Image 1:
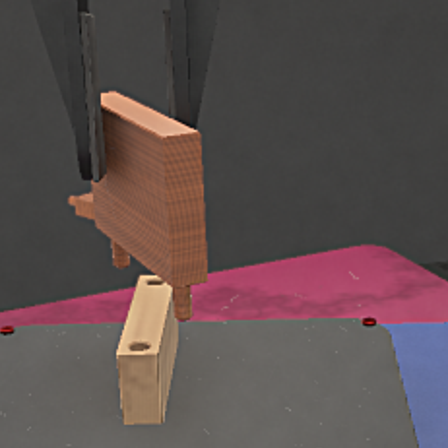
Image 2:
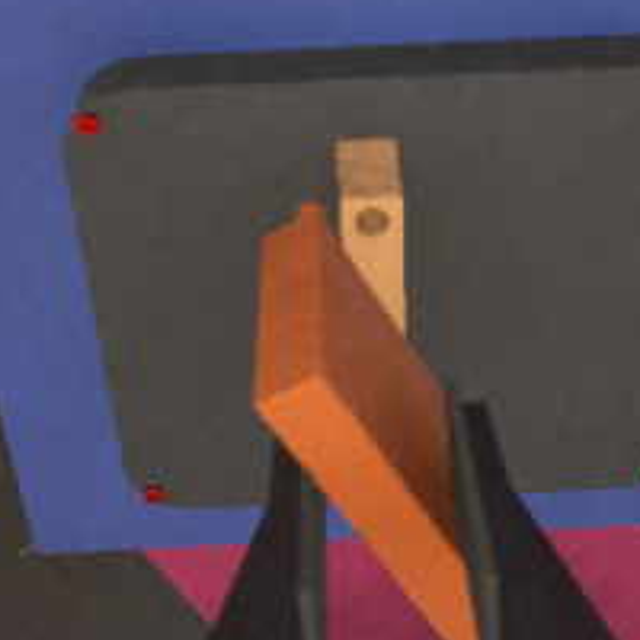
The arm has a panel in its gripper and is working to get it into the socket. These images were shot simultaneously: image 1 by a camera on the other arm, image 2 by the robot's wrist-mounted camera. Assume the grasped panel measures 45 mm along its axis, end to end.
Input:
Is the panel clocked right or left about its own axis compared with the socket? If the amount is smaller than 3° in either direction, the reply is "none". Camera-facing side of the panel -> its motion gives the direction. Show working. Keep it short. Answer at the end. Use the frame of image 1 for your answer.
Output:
Across its leading end, its midline runs from [143, 292] to [158, 289]
Matched to the socket, that would run from [142, 290] to [159, 290]
So it's rolled about 27° right
=> right
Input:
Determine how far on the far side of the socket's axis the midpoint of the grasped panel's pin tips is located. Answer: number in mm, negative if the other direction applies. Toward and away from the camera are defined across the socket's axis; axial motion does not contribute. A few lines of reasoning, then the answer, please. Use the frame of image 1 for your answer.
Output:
Image 1: leading end at [150, 290], socket at [147, 311]
Image 2: leading end at [377, 309], socket at [374, 331]
Let g be the gap along the axis, d the offset away from image 1's camera, and s the offset to the right in image 1
s ≈ 1.2 mm
In image 1 it looks 5.3 mm out along the axis: 0.93 g + 0.37 d = 5.3
In image 2 it looks -3.4 mm out along the axis: 0.63 g - 0.77 d - 0.06 s = -3.4
Solving: g = 3.0 mm, d = 6.8 mm
=> 6.8
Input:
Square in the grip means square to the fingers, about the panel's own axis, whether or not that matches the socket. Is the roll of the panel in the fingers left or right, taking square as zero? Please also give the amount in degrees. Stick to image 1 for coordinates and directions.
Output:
right, 24°
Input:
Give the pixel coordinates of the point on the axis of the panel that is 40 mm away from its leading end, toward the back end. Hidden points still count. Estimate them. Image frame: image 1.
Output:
[138, 132]
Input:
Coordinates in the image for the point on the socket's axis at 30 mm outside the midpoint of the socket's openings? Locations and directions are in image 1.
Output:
[138, 194]
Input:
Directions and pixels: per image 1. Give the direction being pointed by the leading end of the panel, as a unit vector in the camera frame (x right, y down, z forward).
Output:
[0.04, 0.87, 0.48]
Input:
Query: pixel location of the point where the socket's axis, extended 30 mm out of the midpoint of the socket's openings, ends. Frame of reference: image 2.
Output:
[387, 467]
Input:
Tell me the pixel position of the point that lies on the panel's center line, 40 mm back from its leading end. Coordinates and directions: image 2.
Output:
[395, 504]
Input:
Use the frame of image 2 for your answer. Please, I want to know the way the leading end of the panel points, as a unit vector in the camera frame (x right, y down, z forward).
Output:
[-0.03, -0.51, 0.86]
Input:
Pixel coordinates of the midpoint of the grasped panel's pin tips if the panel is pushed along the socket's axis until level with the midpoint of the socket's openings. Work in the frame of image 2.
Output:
[376, 298]
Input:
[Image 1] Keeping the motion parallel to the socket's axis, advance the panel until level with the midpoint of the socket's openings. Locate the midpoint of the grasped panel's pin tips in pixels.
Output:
[151, 301]
